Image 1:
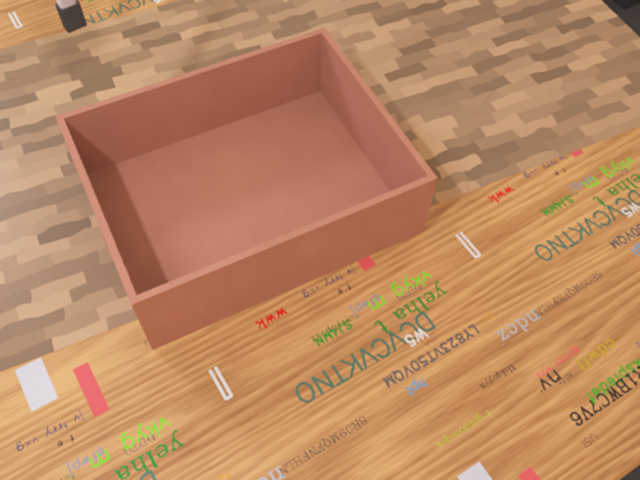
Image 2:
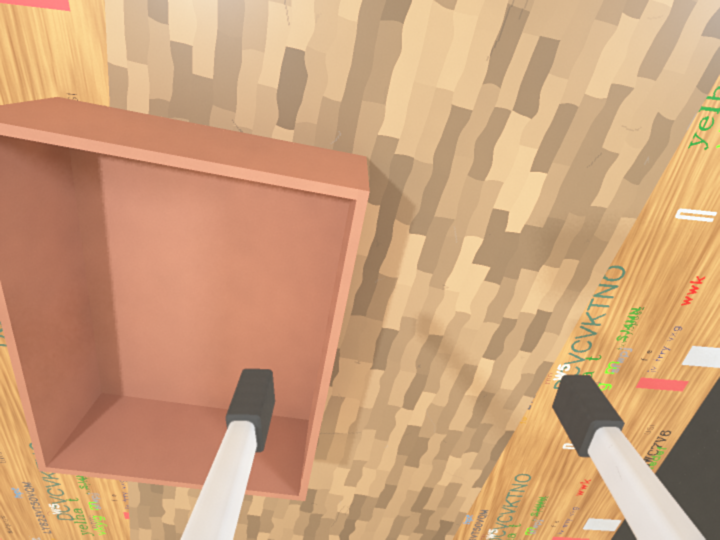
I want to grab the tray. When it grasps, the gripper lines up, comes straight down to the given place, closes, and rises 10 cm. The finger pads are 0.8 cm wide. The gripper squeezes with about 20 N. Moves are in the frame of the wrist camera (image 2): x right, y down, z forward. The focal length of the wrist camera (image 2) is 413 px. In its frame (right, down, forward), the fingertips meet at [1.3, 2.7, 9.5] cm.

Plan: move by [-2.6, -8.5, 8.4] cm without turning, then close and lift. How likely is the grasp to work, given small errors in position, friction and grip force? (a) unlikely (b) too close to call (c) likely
a

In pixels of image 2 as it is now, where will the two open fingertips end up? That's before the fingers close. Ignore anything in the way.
[254, 136] and [404, 140]

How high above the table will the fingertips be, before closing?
1.7 cm
